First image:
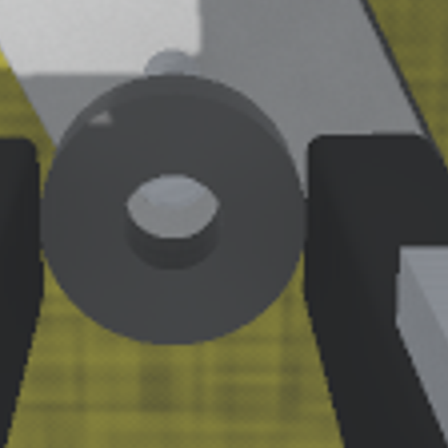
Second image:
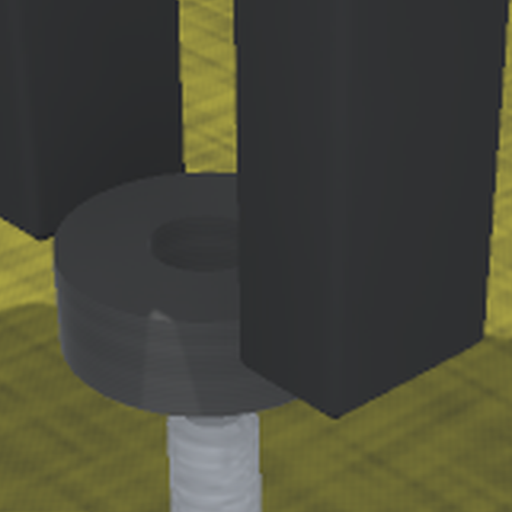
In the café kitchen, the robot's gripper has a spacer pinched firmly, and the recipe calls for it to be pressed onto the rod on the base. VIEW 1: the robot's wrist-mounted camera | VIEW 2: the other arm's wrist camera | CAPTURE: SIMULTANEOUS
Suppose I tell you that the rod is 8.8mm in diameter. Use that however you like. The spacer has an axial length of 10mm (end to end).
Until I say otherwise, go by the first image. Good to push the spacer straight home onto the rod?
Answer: Yes. It's lined up and straight, so guide it straight on.
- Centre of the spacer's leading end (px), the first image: [172, 194]
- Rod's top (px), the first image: [172, 175]
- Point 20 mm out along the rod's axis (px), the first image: [172, 233]
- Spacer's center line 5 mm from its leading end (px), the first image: [172, 209]
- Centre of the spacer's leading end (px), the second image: [207, 336]
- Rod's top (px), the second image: [212, 410]
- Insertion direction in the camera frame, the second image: [-0.02, 0.77, 0.64]
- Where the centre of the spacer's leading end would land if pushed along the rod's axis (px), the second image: [210, 411]
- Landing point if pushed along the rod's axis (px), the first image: [172, 173]
